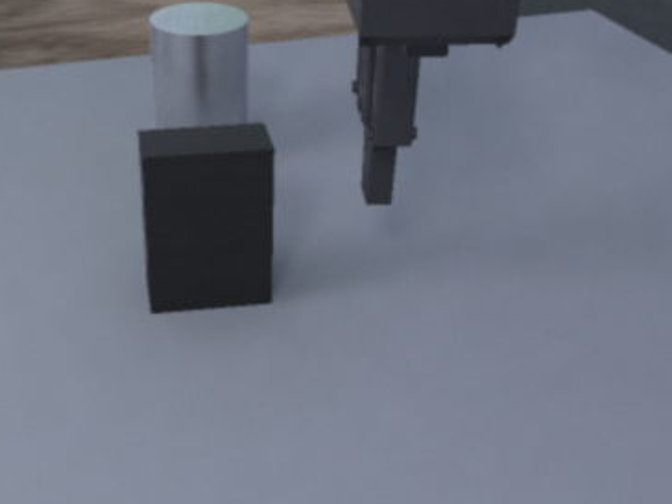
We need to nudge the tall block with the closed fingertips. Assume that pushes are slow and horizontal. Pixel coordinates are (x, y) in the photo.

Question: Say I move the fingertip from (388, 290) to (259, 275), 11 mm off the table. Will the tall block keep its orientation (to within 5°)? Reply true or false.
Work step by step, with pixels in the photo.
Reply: In the photo, it goes mostly left.
The center of mass is at (206, 219). Projected to the push's height, it's at (207, 269).
The push's line passes through the center of mass.
Pushing left, through the center of mass, slides it with almost no turn.
Answer: true
